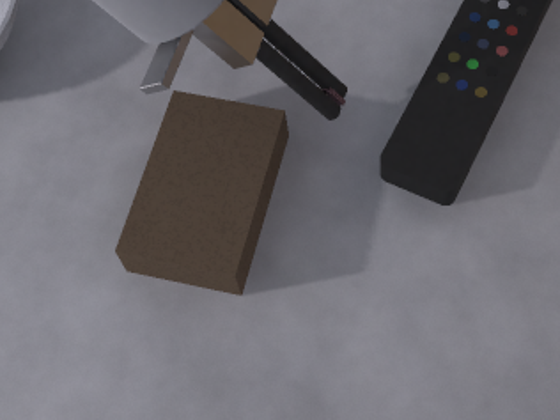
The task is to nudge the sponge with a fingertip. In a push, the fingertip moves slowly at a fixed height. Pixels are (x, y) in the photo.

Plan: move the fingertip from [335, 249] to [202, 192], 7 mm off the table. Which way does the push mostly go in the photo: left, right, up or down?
left

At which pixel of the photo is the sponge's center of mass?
[206, 190]

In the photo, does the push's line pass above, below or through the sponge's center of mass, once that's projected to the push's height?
Through it

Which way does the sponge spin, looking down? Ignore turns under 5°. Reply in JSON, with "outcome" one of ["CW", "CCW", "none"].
{"outcome": "none"}
